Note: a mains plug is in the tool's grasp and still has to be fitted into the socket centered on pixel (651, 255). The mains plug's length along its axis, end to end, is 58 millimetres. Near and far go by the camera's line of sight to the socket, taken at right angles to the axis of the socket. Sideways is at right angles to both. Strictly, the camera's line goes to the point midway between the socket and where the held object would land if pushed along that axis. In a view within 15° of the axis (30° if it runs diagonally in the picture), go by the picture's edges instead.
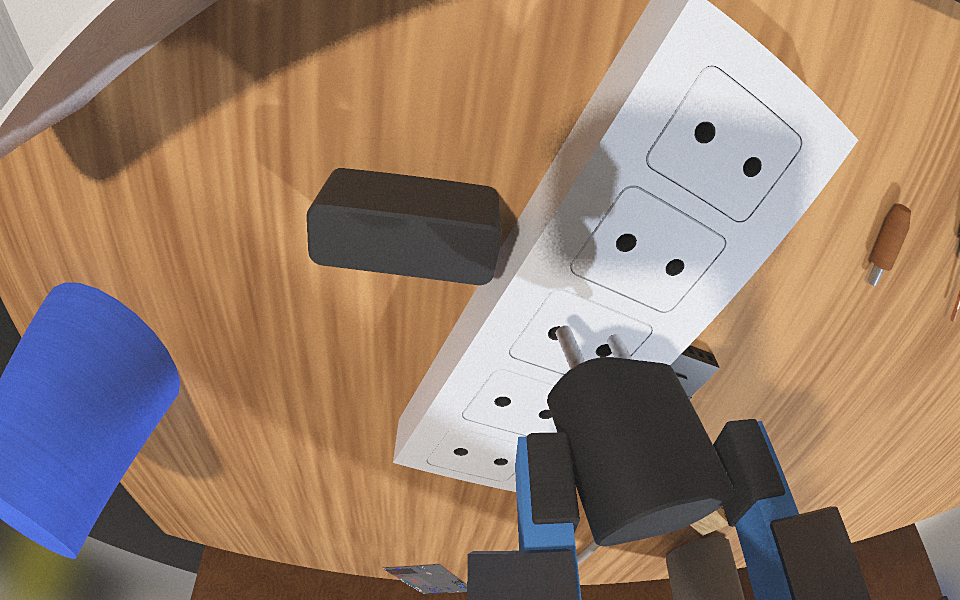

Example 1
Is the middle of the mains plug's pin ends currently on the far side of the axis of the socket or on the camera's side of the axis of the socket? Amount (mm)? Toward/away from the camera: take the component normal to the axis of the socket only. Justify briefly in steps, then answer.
Tip at (588, 333), socket at (651, 255)
Gap along the axis ≈ 12.4 mm
Pushed straight in, it lands at (581, 306)
Its miss has a component of 23.1 px away from the camera
Scale that way ≈ 2.59 px/mm
Offset = 23.1 / 2.59 = 8.9 mm
=> 8.9 mm to the far side
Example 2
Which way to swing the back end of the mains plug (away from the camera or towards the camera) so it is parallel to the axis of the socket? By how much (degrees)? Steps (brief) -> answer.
If it were straight, the mains plug would be seen about 45° from end-on
It's seen about 55° from end-on
Its back end leans 55 - 45 = 10° away from the camera, so its tip points towards the camera
=> 10 degrees towards
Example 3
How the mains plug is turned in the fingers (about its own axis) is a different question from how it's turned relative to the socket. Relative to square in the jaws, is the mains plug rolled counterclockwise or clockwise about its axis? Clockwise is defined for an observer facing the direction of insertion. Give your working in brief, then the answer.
Across its tip, its midline runs from (584, 338) to (592, 329)
Square in the fingers, that would run from (587, 338) to (590, 329)
So it's rolled about 25° clockwise
=> clockwise
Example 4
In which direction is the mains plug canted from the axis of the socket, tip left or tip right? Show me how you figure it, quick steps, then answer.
Tip at (588, 333)
50 mm back along its center line: (658, 491)
If it were straight, that would be at (623, 489)
The difference has a component of 30.4 px right
At about 4.4 px/mm, that's 30.4 / 4.4 = 6.9 mm
Its back end leans asin(6.9 / 50) = 8° that way, so its tip points left
=> left
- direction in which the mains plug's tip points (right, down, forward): [-0.21, -0.70, 0.69]
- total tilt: 14 degrees
